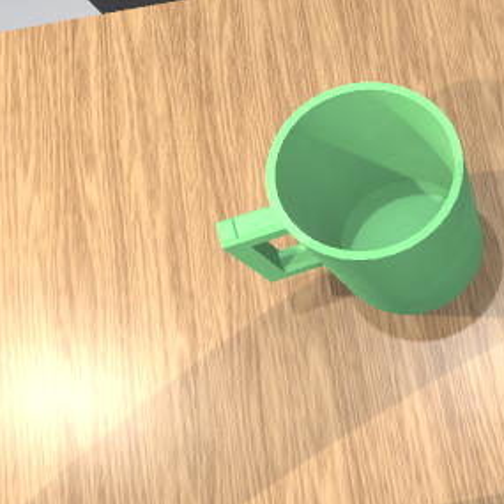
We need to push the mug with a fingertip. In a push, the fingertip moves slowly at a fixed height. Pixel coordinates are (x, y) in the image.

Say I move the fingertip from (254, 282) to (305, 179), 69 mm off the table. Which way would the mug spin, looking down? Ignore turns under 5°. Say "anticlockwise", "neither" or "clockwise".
clockwise
